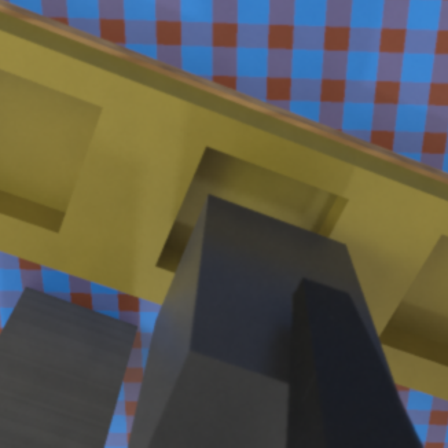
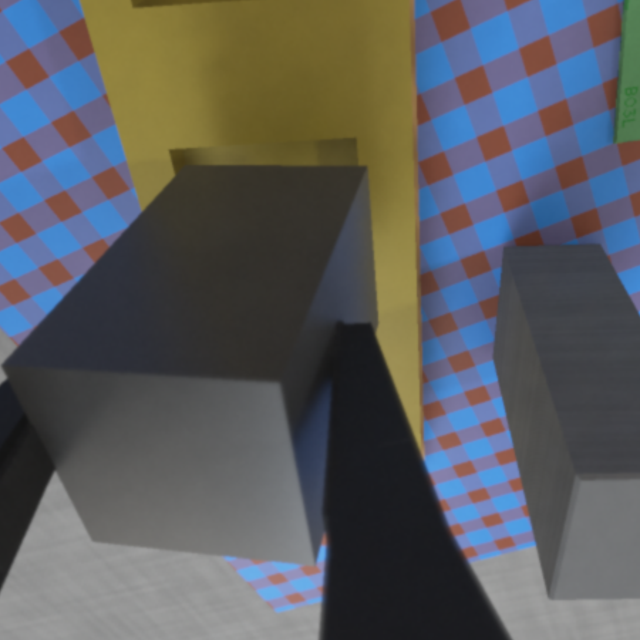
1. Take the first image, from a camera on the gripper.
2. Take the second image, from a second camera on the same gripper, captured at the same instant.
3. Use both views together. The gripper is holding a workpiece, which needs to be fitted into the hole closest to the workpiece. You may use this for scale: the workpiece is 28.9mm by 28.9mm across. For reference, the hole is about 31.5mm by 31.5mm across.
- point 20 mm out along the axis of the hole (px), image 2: (261, 288)
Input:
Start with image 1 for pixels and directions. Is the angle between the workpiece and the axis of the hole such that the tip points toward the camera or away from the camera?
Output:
away
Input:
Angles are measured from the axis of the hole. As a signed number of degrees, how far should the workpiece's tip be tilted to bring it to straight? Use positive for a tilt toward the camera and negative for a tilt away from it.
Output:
+9°
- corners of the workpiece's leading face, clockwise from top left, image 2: (185, 164), (367, 165), (378, 322), (222, 315)
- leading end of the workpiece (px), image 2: (287, 248)
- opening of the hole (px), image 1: (249, 233)
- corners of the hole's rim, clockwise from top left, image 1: (206, 146), (349, 199), (288, 312), (155, 266)
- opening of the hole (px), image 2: (275, 228)
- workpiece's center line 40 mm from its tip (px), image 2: (200, 417)
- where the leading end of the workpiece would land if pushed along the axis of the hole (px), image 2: (293, 217)
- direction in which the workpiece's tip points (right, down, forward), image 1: [-0.05, -0.22, 0.97]
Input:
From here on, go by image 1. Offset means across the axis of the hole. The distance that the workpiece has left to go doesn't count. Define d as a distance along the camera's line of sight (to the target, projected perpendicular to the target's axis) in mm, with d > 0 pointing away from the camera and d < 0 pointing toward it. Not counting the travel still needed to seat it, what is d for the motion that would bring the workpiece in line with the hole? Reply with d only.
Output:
-3.9
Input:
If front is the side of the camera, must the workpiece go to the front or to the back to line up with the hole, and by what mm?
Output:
To the front, 3.9 mm.
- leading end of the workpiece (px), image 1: (250, 282)
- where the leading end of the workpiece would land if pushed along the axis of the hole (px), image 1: (251, 249)
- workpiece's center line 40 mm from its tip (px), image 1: (254, 431)
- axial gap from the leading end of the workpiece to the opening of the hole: 11.0 mm
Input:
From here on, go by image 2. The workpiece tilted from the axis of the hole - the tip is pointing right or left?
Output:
right
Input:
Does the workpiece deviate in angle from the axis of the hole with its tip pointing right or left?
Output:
right
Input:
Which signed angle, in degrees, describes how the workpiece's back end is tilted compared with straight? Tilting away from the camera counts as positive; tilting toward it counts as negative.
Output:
+4°
